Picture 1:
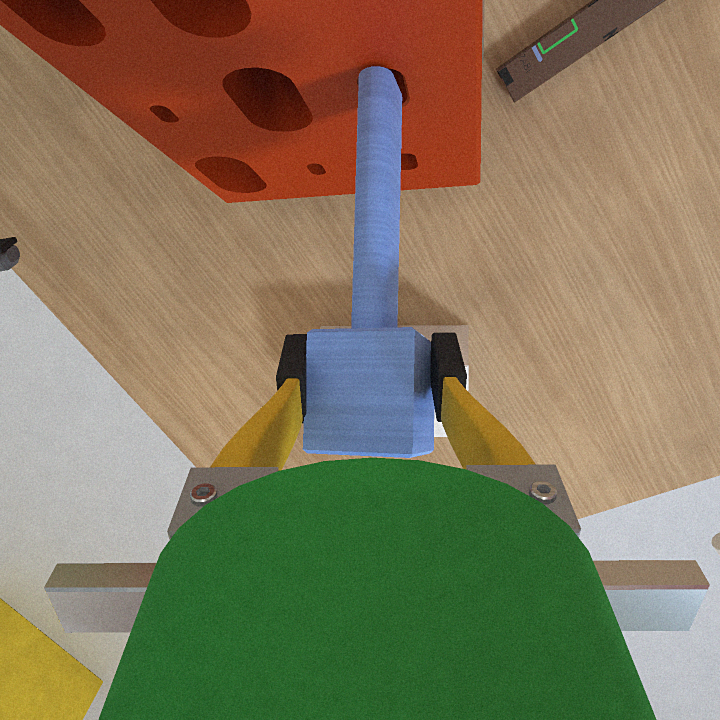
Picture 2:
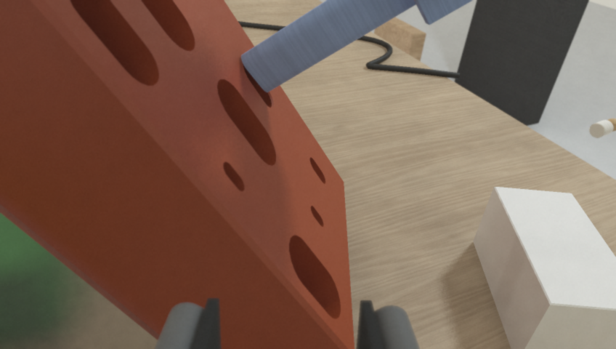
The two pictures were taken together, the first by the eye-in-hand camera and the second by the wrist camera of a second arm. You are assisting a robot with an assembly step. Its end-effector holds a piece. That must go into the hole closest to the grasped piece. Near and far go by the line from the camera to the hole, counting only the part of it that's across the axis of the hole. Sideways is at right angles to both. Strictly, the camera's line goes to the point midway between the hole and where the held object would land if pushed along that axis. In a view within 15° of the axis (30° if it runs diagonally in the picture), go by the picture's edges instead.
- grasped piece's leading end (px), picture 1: x=381, y=87
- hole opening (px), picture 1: x=384, y=91
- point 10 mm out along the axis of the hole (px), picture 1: x=384, y=122
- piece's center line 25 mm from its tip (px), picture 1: x=379, y=166
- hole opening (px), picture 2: x=259, y=85
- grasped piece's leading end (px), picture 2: x=255, y=73
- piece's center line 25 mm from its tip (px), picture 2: x=300, y=45
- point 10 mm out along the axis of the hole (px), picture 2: x=277, y=75
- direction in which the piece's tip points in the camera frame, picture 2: [-0.84, 0.42, 0.35]
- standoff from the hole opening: 1.7 mm
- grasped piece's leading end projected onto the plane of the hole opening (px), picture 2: x=252, y=75
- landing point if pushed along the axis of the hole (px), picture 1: x=381, y=81

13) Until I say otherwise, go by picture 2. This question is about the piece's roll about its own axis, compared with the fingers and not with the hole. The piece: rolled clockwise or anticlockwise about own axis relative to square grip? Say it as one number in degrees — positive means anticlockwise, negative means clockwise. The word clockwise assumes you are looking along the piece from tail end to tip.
16

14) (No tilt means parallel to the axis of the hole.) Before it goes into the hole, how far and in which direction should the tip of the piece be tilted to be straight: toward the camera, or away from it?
2° toward the camera

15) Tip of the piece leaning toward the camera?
No

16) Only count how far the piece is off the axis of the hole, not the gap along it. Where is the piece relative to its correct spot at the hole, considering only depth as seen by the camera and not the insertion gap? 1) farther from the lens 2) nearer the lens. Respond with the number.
2

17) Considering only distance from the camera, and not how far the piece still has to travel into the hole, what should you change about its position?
Move it farther from the camera

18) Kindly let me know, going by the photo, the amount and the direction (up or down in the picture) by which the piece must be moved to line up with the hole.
Down, 5.3 mm

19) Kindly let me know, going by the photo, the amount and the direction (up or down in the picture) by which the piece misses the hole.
Up, 5.3 mm

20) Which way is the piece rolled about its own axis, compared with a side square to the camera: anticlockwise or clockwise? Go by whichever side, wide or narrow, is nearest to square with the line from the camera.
anticlockwise

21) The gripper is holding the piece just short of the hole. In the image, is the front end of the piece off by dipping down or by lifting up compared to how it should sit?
down

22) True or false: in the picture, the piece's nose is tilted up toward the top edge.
False

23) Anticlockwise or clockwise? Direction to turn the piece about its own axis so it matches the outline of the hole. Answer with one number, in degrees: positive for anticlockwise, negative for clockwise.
-6

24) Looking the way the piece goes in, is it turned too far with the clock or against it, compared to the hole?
Against it
